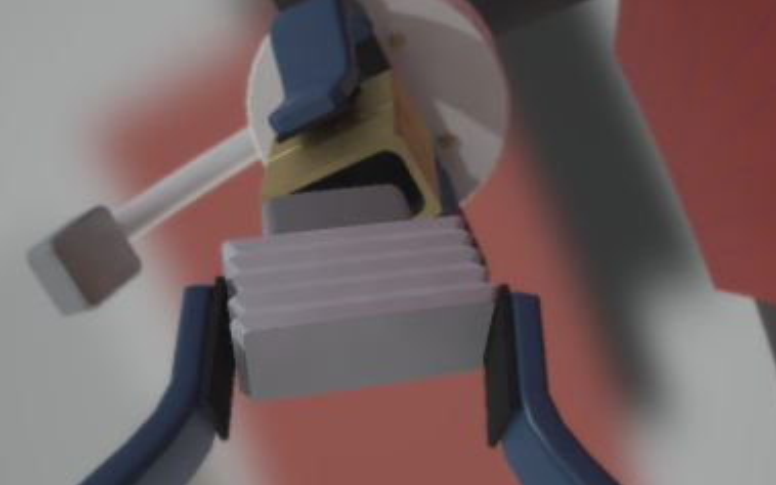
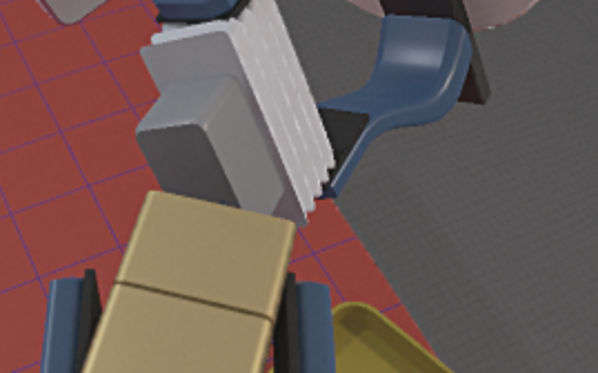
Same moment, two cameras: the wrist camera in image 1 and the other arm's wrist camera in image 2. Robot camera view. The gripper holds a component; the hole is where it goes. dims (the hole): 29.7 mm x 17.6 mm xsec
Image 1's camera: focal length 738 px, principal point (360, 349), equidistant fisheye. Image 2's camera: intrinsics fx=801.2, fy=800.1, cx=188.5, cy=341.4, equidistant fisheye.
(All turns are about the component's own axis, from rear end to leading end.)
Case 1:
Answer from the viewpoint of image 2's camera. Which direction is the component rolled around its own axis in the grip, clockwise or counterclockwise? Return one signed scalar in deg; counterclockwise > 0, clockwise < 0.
0

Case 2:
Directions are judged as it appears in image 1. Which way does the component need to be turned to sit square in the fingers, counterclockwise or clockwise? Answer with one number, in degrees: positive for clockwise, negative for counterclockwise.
0

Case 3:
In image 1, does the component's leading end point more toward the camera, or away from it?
away

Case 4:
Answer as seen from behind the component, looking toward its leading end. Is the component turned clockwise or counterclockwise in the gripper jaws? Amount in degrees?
0°
